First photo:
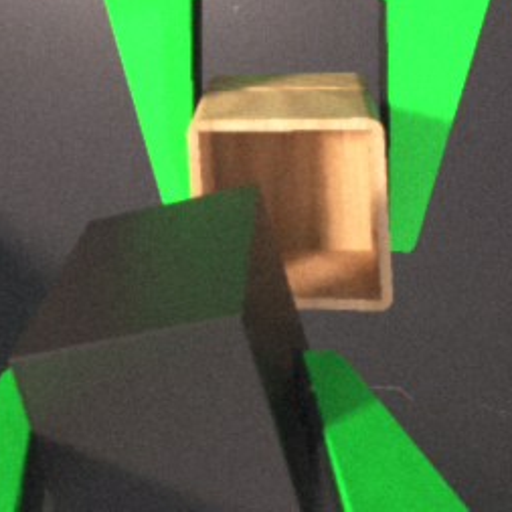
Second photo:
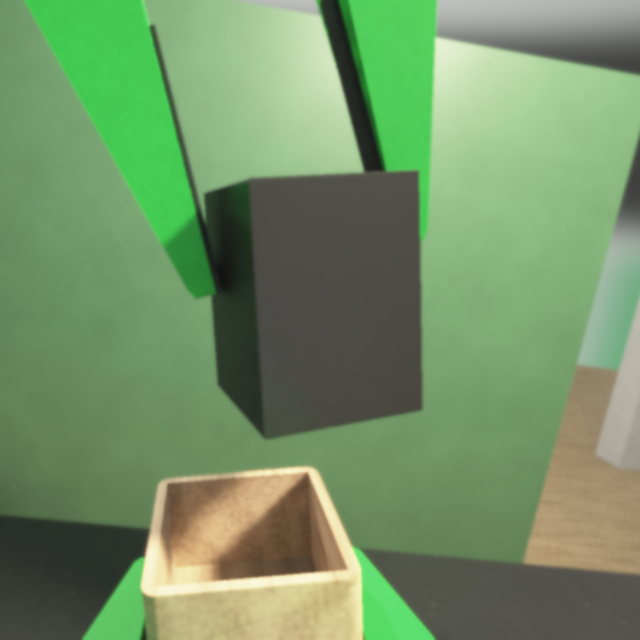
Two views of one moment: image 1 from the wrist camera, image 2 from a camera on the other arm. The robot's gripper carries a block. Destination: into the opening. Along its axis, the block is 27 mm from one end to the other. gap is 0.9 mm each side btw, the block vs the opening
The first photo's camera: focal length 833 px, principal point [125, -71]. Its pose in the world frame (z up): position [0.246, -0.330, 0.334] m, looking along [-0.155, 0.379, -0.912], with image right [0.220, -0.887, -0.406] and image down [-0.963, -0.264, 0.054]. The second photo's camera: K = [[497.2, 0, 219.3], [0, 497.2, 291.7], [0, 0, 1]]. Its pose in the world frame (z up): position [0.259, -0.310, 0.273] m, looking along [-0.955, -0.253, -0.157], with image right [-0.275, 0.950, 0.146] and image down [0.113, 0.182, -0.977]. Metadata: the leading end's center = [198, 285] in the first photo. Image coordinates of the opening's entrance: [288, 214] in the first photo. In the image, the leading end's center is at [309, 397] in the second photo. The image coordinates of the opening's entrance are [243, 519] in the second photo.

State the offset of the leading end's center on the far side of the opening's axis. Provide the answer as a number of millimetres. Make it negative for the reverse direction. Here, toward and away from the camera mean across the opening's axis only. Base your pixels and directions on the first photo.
+3.8
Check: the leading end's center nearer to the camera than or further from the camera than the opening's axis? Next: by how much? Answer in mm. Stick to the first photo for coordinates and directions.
3.8 mm further
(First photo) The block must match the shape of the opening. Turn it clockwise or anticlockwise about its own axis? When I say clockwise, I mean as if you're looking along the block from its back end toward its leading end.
Clockwise
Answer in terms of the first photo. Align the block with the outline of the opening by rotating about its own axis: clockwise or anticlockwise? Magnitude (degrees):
13° clockwise
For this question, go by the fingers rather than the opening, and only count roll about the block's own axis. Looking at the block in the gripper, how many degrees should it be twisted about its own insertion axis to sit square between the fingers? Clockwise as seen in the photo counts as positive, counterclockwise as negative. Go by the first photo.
14°
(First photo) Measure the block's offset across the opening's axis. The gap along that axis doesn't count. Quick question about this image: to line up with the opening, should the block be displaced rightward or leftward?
It should be displaced rightward.
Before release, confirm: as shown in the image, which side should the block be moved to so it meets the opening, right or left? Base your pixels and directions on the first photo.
Right
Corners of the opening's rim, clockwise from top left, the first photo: [197, 130], [372, 129], [381, 300], [208, 295]
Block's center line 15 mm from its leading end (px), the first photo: [179, 367]
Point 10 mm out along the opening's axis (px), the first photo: [287, 249]
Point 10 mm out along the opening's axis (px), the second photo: [238, 445]
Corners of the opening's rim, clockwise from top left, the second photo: [167, 483], [308, 471], [348, 570], [153, 587]
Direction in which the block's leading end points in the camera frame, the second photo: [0.07, 0.99, 0.14]
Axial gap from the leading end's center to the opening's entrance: 14.8 mm
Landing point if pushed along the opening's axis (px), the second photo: [314, 504]
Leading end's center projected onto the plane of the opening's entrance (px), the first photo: [212, 229]
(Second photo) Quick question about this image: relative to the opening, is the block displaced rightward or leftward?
It's displaced rightward.
